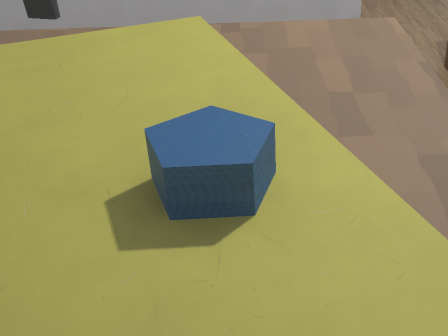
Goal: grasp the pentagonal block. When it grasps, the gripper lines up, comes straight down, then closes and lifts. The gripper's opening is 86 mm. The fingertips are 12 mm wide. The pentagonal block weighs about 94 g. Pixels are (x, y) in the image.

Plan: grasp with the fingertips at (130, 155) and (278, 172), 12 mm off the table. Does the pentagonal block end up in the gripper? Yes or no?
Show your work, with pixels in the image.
Way in: clear.
The fingers overlap it by 20 mm from their tips.
Width at the pads: 66 mm
Once gripped, the pads press on it head-on.
Weight: about 94 g
Center of mass: (211, 161), 6 mm horizontally from the middle of where it's gripped
The pads can hold that.
Answer: Yes
